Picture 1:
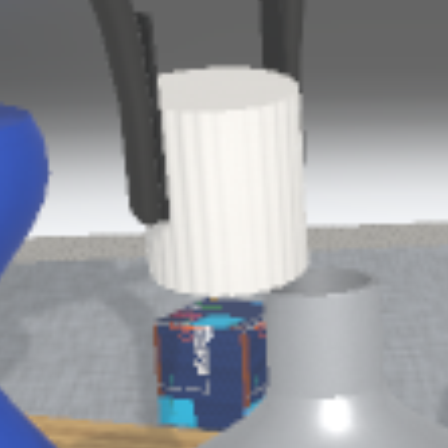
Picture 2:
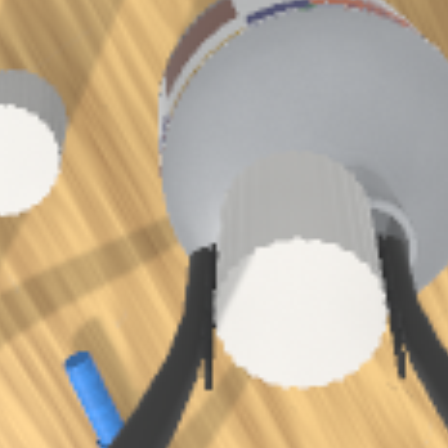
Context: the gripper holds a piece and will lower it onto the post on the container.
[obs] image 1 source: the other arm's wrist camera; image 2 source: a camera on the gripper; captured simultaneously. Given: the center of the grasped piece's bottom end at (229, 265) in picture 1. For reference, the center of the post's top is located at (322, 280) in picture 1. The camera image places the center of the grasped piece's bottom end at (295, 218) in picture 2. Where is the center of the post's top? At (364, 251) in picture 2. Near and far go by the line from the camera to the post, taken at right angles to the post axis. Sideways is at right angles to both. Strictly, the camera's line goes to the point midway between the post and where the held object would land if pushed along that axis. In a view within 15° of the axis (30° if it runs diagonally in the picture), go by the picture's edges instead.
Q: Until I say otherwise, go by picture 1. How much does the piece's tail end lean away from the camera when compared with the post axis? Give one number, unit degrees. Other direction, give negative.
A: -9
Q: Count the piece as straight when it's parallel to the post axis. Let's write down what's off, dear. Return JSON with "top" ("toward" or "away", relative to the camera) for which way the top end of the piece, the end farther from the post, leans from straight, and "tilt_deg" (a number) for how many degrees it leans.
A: {"top": "toward", "tilt_deg": 9}
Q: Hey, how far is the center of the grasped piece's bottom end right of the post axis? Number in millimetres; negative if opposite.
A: -15
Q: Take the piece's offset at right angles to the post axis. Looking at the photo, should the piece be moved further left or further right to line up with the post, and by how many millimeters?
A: Further right, 15 mm
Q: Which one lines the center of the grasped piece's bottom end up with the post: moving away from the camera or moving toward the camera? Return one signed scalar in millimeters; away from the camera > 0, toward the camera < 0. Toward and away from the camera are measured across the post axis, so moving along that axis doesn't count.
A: 2
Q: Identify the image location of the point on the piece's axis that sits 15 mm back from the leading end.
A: (222, 176)
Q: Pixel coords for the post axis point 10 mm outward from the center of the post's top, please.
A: (319, 220)
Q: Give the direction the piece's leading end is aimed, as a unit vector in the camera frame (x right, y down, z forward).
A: [-0.02, 0.90, 0.43]
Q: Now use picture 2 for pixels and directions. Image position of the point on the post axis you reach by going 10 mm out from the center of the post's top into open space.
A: (375, 275)
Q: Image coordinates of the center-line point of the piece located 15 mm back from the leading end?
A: (297, 264)
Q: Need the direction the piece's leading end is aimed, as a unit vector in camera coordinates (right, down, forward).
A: [0.02, -0.33, 0.94]
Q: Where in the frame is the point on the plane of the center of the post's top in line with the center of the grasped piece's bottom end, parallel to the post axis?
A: (292, 210)
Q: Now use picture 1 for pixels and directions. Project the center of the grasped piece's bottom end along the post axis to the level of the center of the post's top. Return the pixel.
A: (230, 286)
